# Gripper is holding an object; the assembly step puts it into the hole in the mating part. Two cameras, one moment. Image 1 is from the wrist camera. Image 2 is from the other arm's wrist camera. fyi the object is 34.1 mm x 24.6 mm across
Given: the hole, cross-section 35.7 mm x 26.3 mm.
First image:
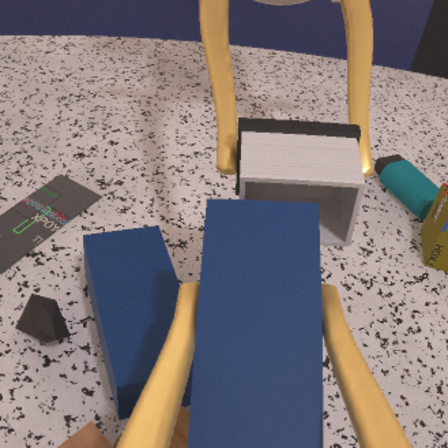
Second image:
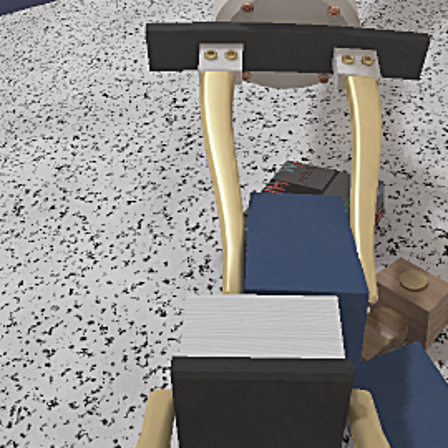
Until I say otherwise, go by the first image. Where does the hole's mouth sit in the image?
(298, 213)
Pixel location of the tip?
(261, 221)
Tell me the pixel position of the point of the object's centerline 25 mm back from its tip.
(259, 292)
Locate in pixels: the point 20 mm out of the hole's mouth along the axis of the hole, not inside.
(301, 260)
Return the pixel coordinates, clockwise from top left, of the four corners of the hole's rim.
(245, 181), (359, 187), (345, 243), (242, 238)
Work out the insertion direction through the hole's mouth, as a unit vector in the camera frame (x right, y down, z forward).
[0.03, -0.80, 0.60]
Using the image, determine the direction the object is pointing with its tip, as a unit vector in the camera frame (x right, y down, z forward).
[0.04, -0.90, 0.43]
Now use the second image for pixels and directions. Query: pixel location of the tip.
(304, 329)
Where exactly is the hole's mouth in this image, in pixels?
(261, 336)
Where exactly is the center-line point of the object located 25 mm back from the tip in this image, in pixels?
(300, 288)
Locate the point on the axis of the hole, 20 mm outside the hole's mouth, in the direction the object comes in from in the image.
(261, 290)
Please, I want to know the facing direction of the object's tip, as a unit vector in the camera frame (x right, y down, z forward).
[-0.04, 0.60, -0.80]
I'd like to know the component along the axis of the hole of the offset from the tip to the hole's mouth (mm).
4
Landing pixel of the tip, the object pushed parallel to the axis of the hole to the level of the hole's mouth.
(305, 338)
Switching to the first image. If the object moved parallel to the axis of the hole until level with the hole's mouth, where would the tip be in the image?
(261, 213)
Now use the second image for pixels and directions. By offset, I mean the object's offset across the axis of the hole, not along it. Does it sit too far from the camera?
Yes.
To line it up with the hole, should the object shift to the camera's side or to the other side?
the camera's side
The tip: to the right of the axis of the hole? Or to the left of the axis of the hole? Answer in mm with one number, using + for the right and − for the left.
12
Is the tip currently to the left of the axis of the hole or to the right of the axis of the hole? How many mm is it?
12 mm right
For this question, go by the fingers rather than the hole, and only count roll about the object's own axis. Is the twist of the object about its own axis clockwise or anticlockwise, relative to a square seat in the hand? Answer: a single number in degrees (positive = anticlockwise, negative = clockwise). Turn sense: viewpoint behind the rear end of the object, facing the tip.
0
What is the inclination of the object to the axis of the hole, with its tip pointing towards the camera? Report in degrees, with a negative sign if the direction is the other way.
11
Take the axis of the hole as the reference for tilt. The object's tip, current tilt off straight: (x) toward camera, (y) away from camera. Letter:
x
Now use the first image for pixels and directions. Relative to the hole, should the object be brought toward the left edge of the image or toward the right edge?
It should be brought toward the right edge.
